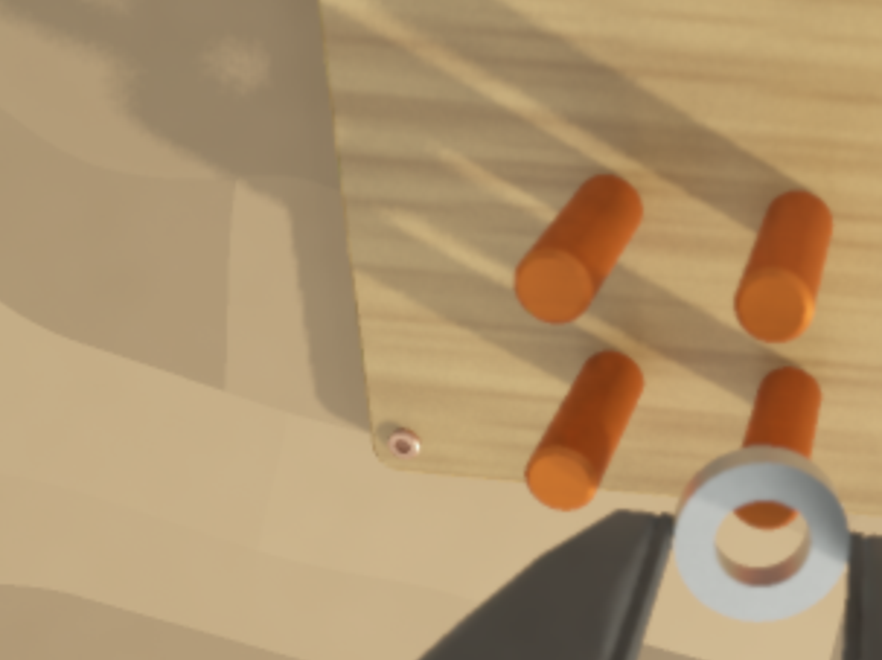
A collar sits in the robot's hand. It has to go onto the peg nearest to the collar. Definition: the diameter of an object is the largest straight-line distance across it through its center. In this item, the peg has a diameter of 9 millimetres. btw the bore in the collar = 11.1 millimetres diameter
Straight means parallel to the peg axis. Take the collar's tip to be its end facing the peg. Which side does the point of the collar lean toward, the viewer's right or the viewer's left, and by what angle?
The viewer's left, 10°

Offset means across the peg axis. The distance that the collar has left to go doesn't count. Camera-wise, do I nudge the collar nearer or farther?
nearer

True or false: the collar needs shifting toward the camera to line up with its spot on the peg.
True

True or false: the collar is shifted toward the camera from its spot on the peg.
False

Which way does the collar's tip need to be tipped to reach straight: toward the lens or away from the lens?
Toward the lens, by 9°.

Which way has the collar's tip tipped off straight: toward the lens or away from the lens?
Away from the lens, by 9°.
